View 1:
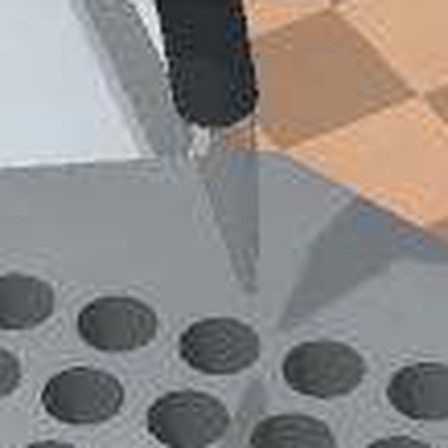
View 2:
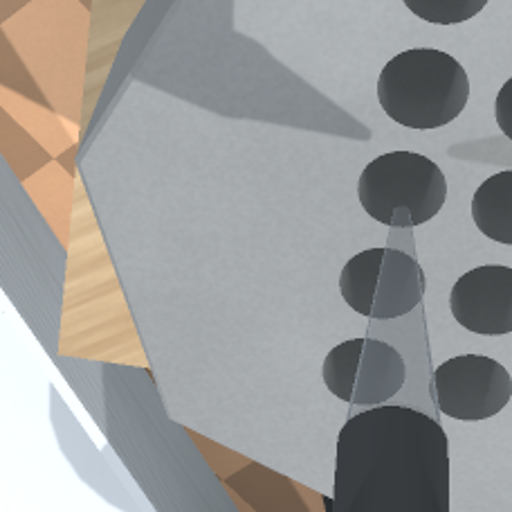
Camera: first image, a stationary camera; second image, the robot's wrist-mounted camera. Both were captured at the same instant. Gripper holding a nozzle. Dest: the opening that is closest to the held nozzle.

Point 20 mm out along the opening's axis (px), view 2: [400, 297]
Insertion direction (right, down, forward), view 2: [0.02, -0.42, 0.91]
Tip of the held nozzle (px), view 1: [249, 290]
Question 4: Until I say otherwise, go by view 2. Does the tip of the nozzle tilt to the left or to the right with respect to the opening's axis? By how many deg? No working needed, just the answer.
Right, 1 degree
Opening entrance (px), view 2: [402, 189]
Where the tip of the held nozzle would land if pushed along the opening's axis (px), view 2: [402, 162]
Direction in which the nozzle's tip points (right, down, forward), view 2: [0.04, -0.54, 0.84]
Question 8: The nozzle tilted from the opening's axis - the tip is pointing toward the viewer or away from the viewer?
Toward
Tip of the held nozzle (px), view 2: [401, 212]
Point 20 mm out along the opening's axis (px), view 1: [220, 229]
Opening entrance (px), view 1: [219, 346]
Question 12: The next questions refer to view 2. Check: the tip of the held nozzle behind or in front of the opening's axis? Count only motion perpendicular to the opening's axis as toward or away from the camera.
In front
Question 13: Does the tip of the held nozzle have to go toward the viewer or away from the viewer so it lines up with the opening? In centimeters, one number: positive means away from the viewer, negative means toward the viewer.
0.37
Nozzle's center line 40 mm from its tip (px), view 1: [205, 39]
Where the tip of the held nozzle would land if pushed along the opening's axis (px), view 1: [248, 348]
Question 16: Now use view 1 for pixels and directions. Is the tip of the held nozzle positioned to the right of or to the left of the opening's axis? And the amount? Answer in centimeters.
Right, 0.36 cm
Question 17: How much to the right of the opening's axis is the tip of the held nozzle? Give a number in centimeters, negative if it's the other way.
0.36
